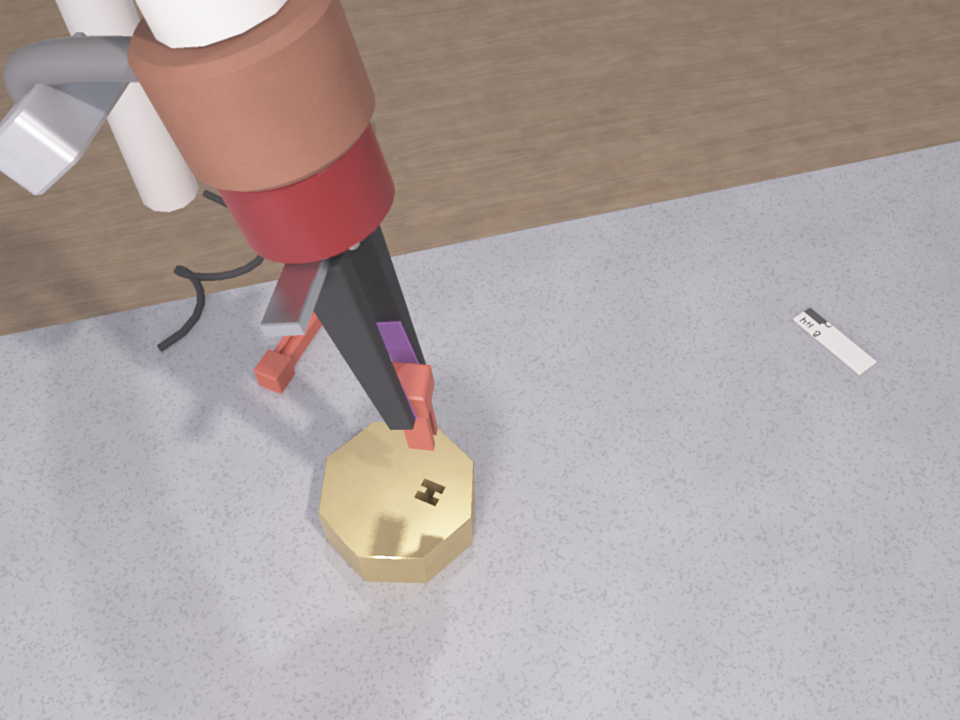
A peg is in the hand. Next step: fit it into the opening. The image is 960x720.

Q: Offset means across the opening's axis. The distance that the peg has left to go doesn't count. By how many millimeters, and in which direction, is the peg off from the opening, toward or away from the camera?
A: 9.1 mm toward the camera

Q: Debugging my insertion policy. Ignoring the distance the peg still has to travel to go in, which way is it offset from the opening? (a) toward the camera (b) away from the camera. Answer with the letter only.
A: a

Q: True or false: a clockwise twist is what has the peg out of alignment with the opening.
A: False

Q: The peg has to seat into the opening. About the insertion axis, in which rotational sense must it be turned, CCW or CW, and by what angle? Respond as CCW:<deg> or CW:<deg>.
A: CW:17

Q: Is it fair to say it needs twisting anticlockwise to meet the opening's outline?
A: No

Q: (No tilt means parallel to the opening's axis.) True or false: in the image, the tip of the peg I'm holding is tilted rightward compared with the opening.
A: True

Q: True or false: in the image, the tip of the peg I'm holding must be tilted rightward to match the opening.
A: False

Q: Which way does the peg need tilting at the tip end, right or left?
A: Left

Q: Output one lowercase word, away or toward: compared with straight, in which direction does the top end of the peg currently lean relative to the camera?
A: toward
